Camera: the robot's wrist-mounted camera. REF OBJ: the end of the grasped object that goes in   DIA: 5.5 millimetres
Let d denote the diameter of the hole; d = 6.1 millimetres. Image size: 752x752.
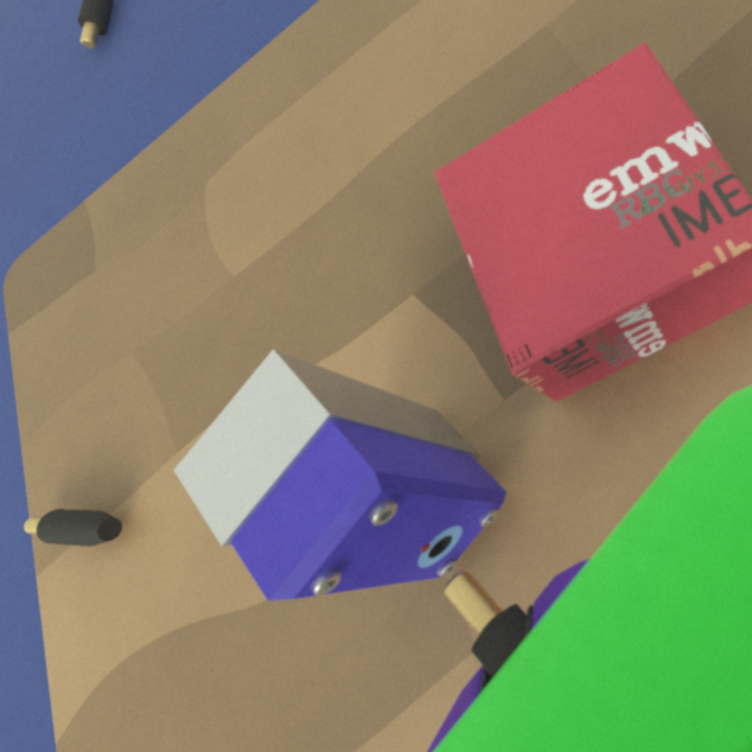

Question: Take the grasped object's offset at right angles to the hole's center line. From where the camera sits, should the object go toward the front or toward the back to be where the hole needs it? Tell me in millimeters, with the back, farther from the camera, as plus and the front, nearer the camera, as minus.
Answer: +12.2 mm
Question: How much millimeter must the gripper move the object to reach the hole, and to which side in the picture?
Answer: 1.9 mm to the right
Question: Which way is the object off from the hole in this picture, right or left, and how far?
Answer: Left, 1.9 mm
